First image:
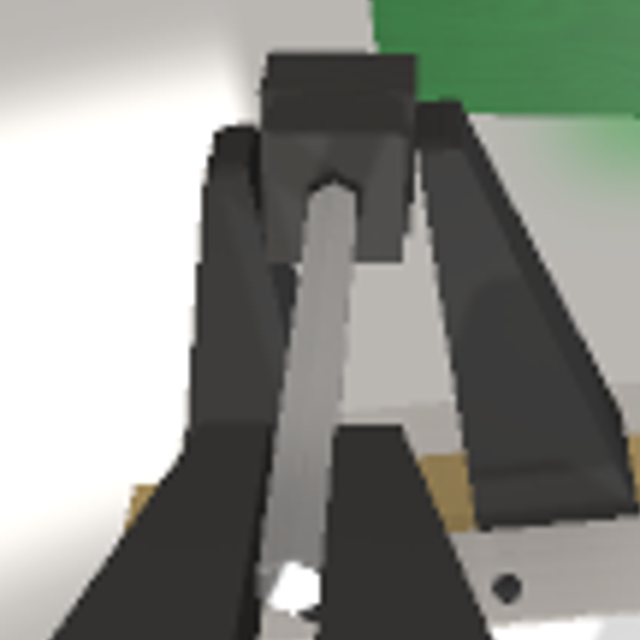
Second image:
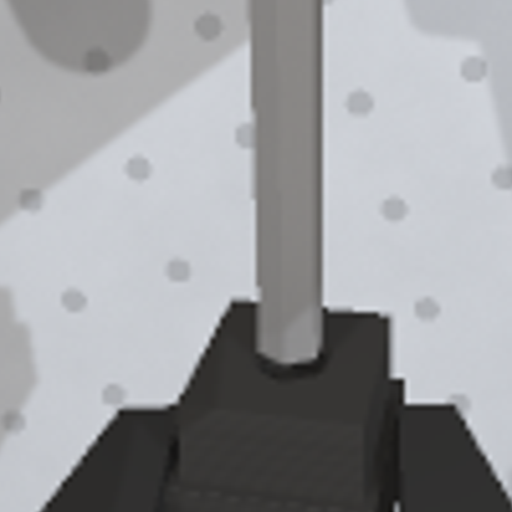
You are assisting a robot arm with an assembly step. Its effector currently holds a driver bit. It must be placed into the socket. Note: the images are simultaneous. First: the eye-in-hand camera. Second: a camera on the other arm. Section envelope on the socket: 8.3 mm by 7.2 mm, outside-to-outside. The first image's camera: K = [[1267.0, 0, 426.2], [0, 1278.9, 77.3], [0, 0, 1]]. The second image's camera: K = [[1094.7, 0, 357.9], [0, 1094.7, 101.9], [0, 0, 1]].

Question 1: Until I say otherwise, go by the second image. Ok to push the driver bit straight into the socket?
Yes. It's lined up and straight, so push it straight in.
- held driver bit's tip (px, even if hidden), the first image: [333, 204]
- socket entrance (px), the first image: [334, 200]
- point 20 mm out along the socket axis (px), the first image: [325, 282]
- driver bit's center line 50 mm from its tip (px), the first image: [306, 453]
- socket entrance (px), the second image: [291, 356]
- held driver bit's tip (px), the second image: [291, 349]
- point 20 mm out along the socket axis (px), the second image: [288, 196]
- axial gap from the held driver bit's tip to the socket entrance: 1.0 mm
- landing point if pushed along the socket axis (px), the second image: [291, 356]
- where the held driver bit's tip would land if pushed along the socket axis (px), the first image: [334, 200]
